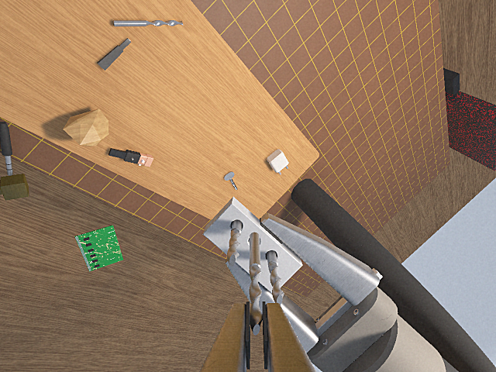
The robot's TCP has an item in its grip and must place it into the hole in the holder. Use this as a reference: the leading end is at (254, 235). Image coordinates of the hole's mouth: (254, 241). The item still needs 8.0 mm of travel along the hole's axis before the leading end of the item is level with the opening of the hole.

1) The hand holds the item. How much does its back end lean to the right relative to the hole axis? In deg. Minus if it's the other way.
-1

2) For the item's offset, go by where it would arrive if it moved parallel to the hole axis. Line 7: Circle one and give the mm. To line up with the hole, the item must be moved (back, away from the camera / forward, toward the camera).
Back, away from the camera, 6.8 mm

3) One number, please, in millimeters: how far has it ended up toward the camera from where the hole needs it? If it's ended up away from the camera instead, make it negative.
+6.8 mm

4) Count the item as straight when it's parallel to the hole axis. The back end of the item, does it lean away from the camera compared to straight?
Yes

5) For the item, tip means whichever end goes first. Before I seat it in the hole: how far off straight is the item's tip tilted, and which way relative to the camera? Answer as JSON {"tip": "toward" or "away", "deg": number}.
{"tip": "toward", "deg": 13}
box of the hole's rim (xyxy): [248, 235, 260, 247]
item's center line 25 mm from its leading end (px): (254, 256)
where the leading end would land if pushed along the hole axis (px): (254, 232)
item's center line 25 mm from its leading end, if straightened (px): (255, 249)
